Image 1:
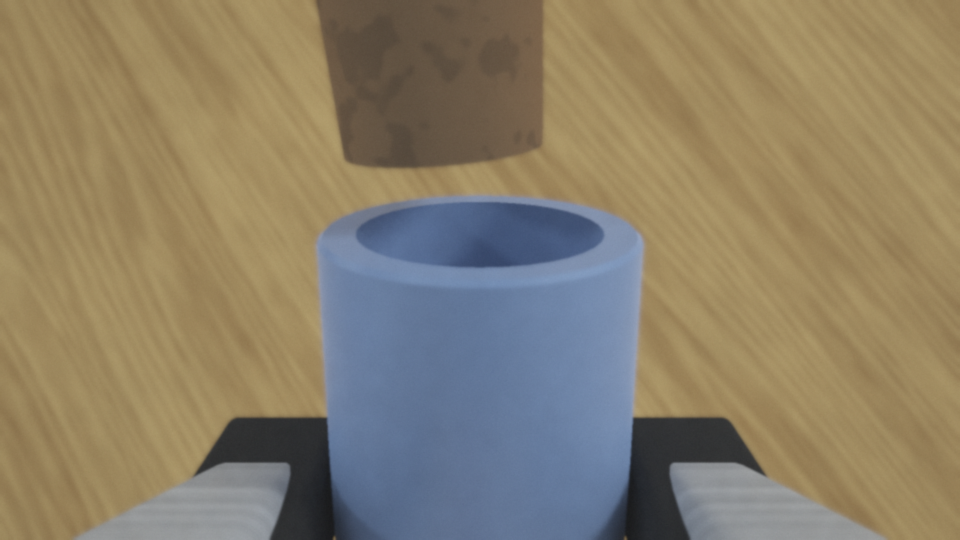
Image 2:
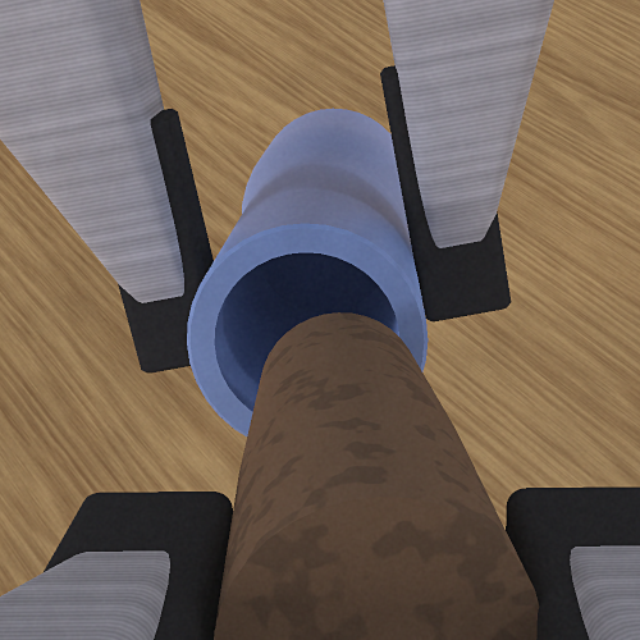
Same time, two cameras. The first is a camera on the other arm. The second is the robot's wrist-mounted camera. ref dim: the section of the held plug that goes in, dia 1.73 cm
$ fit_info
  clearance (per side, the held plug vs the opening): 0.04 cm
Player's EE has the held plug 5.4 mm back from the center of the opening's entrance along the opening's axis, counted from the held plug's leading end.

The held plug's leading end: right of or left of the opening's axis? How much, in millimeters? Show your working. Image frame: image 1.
Tip at (443, 148), opening at (480, 230)
Gap along the axis ≈ 5.4 mm
Pushed straight in, it lands at (444, 218)
Its miss has a component of 35.1 px left
Scale that way ≈ 13.2 px/mm
Offset = 35.1 / 13.2 = 2.7 mm
Final answer: 2.7 mm left

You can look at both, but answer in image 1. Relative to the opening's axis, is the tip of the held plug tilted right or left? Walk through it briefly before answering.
Tip at (443, 148)
10 mm back along its center line: (431, 10)
If it were straight, that would be at (442, 10)
The difference has a component of 10.2 px left
At about 13.88 px/mm, that's 10.2 / 13.88 = 0.7 mm
Its back end leans asin(0.7 / 10) = 4° that way, so its tip points right
Final answer: Right

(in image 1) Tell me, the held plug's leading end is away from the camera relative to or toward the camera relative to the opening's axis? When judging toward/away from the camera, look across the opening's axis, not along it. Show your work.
Image 1: tip at (443, 148), opening at (480, 230)
Image 2: tip at (340, 389), opening at (307, 343)
Let g be the gap along the axis, d the offset away from image 1's camera, and s the offset to the right in image 1
s ≈ -2.7 mm
In image 1 it looks 6.2 mm out along the axis: 0.97 g + 0.26 d + 0.01 s = 6.2
In image 2 it looks 3.8 mm out along the axis: 0.3 g + 0.88 d + 0.36 s = 3.8
Solving: g = 5.5 mm, d = 3.6 mm
Final answer: Away

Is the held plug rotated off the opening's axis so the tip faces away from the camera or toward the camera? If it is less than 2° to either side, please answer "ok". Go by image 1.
ok
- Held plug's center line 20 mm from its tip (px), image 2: (353, 477)
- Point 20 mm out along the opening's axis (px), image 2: (294, 418)
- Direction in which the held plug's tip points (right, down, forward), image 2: [-0.08, -0.25, 0.97]
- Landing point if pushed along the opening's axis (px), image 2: (341, 370)
